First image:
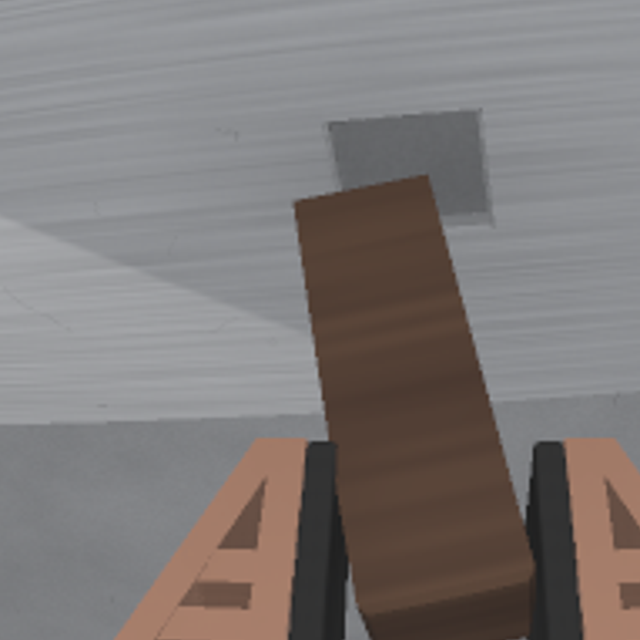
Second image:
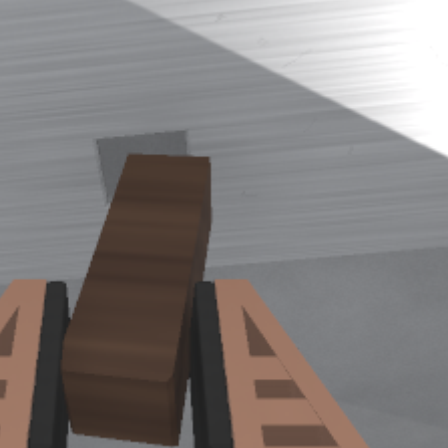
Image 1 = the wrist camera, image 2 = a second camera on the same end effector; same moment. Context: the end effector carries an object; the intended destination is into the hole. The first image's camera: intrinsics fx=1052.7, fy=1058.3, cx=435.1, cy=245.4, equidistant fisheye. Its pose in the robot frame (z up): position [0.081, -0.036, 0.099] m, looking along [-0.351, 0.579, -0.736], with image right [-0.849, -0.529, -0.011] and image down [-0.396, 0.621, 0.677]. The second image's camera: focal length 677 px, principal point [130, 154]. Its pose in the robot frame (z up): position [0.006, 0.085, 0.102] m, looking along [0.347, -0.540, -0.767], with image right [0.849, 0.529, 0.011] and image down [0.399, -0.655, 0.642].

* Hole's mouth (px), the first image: [411, 178]
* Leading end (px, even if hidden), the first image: [368, 229]
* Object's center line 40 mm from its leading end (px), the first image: [449, 606]
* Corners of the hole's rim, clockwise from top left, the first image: [326, 126], [476, 113], [489, 227], [351, 238]
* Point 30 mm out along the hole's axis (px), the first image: [400, 414]
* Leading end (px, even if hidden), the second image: [171, 185]
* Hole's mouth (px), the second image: [145, 170]
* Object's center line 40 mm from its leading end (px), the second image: [121, 396]
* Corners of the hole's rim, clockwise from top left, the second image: [95, 141], [185, 132], [190, 197], [108, 205]
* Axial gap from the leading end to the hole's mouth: 5.7 mm
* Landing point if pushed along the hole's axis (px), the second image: [169, 162]
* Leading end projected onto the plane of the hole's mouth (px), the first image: [371, 191]

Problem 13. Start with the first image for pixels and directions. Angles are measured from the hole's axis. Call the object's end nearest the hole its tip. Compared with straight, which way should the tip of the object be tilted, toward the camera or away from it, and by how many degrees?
Away from the camera, 4.0°

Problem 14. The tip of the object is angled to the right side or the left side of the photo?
It is angled to the left side.

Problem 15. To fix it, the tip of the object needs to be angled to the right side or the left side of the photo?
It needs to be angled to the right side.

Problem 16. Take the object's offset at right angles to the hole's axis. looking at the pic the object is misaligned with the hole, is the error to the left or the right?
to the left

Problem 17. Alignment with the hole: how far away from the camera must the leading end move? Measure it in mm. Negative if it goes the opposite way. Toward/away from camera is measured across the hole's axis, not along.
-2.0

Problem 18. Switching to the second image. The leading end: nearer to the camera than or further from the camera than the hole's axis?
Nearer
